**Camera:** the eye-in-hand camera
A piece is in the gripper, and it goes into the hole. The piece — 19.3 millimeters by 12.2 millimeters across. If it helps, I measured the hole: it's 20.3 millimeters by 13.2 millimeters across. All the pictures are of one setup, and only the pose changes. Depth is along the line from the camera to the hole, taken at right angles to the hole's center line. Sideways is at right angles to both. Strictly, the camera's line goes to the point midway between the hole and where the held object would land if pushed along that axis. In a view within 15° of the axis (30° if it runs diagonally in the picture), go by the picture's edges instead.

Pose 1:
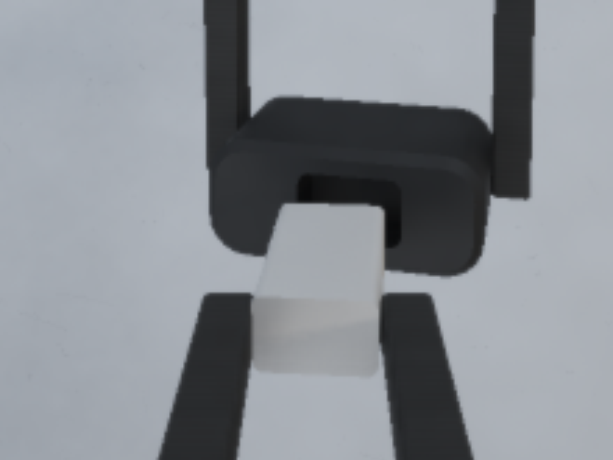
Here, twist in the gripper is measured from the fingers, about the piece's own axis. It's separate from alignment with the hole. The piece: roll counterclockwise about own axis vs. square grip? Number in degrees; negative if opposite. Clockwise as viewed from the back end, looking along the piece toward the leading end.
1
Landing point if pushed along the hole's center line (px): (341, 218)

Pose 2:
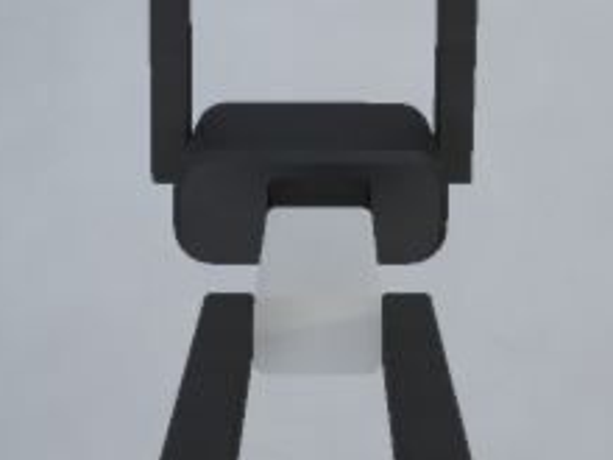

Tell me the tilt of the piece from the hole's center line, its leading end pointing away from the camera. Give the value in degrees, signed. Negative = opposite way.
0

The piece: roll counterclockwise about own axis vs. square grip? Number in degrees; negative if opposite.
0
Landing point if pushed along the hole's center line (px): (319, 212)

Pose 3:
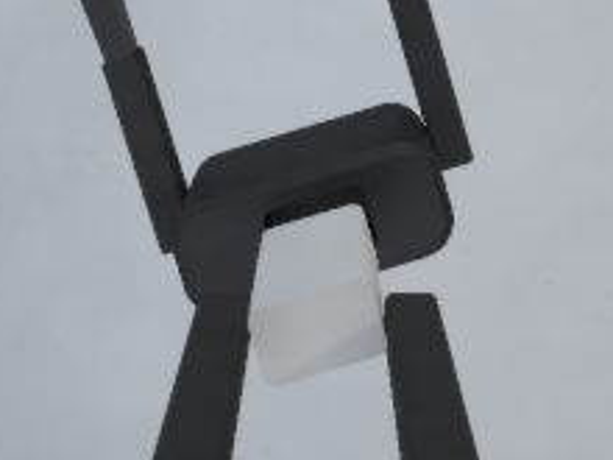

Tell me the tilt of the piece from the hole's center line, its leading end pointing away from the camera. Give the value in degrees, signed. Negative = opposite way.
0

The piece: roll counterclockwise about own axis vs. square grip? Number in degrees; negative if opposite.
17
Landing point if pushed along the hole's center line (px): (319, 230)

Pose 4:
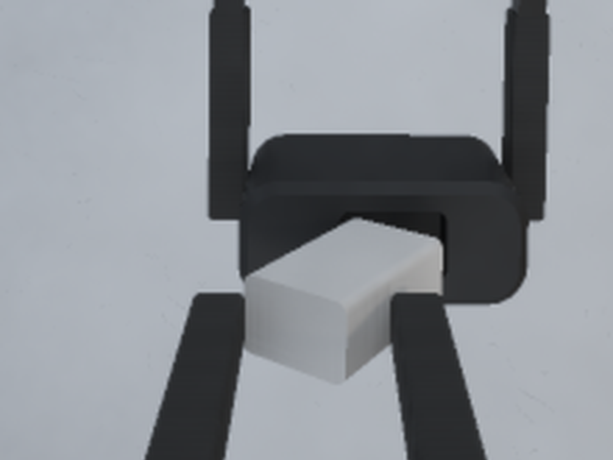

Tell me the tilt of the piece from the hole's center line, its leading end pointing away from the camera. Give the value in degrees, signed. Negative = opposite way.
9

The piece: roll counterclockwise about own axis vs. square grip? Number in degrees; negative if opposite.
-1
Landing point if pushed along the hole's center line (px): (391, 248)

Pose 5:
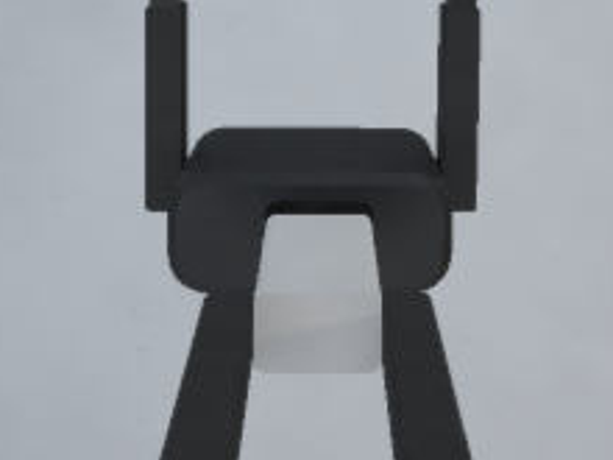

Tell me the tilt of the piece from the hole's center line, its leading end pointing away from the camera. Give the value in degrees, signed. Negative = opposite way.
0

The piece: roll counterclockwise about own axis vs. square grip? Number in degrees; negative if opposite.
0
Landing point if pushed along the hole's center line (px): (318, 235)

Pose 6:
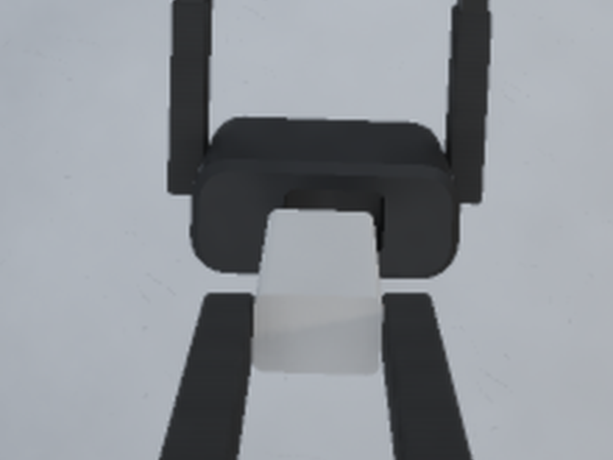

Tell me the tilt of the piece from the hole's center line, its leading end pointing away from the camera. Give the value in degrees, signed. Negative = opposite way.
-1

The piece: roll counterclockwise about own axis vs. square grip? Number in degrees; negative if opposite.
-2
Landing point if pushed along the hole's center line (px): (320, 211)

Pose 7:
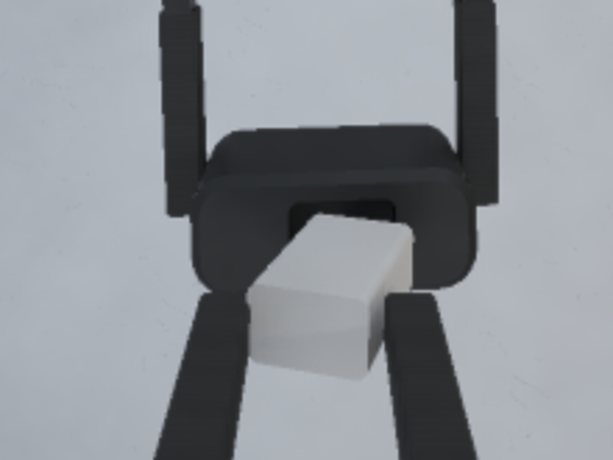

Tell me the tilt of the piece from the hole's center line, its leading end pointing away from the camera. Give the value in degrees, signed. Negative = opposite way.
3

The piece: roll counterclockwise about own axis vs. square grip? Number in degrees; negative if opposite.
0
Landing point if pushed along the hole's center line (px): (359, 240)
